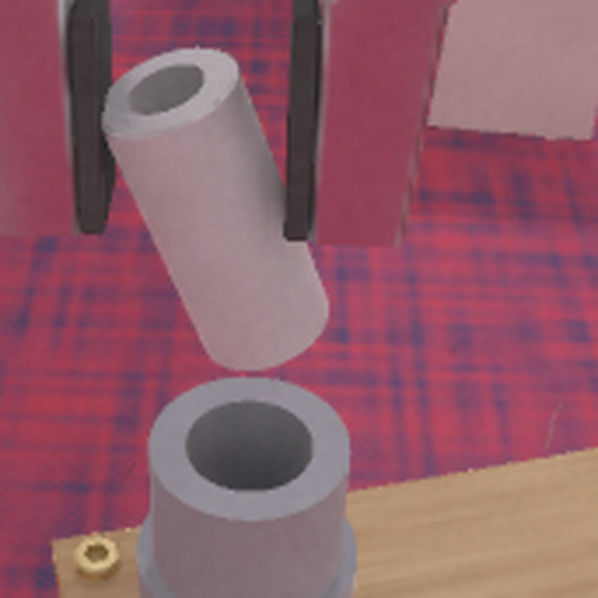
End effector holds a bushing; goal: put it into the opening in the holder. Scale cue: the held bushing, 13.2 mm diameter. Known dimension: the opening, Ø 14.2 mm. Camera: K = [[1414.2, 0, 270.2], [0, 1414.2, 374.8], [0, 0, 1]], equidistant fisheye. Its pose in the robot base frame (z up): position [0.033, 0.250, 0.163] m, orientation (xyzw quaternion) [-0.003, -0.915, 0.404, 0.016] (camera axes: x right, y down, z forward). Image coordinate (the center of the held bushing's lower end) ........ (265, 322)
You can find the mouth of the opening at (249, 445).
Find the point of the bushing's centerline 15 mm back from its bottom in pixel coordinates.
(217, 209)

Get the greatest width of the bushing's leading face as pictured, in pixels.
131

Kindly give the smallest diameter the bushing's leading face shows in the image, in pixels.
84

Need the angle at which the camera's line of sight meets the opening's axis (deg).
45

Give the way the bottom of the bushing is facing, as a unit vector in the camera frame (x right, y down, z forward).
[0.30, 0.68, 0.67]

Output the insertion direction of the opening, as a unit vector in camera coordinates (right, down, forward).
[-0.03, 0.74, 0.67]

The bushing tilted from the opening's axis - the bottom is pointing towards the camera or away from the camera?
away

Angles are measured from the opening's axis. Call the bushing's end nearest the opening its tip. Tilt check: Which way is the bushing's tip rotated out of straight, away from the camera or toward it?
The tip is rotated 2° away from the camera.

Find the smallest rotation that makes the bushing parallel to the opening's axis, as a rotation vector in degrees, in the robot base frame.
[2, -19, 0]

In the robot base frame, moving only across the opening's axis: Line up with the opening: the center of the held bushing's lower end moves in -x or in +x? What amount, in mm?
1 mm +x

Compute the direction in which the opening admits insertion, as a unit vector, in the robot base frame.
[0.00, 0.00, -1.00]

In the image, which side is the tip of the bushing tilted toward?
Right

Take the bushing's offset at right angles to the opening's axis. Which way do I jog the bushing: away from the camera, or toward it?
away

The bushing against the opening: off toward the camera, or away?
toward the camera

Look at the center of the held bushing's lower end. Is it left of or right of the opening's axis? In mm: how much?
1 mm right

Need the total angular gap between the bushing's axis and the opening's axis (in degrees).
19
